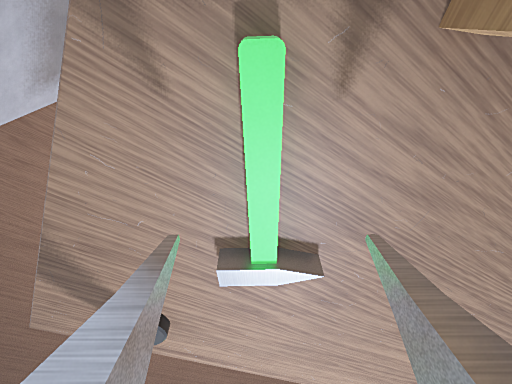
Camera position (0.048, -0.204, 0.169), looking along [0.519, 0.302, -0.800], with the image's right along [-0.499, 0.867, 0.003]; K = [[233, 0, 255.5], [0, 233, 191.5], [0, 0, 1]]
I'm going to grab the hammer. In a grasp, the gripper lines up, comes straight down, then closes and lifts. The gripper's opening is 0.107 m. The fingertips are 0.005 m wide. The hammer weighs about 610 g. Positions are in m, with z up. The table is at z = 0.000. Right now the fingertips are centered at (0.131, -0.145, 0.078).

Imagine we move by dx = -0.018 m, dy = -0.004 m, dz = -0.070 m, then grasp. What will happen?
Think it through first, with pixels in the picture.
Open fingertips: (205, 152) and (344, 151)
Their height above the table: 0.007 m
Way in: clear.
The fingers overlap it by 0.014 m from their tips.
Width at the pads: 0.025 m
Once gripped, the pads press on it head-on.
Weight: about 610 g
Center of mass: (260, 259), 0.123 m horizontally from the middle of where it's gripped
That's more twist than the pads can resist.
Answer: It swings in the fingers, since they grip too far from its center of mass.

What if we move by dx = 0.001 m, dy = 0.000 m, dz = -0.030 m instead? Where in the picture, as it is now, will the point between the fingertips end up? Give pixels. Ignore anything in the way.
(269, 204)

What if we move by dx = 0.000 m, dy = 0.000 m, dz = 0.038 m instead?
(278, 301)

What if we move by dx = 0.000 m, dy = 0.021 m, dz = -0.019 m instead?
(297, 225)

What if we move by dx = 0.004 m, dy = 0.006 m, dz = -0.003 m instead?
(277, 240)
